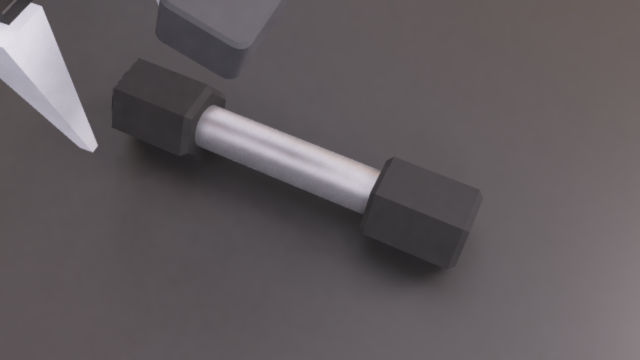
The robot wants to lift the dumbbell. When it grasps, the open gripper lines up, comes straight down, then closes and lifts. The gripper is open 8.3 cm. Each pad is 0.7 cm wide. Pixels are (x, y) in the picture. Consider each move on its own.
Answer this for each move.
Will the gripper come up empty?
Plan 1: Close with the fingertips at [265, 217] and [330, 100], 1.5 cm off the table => No
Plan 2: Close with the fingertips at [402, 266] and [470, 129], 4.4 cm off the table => Yes
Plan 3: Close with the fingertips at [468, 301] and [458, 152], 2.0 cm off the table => Yes
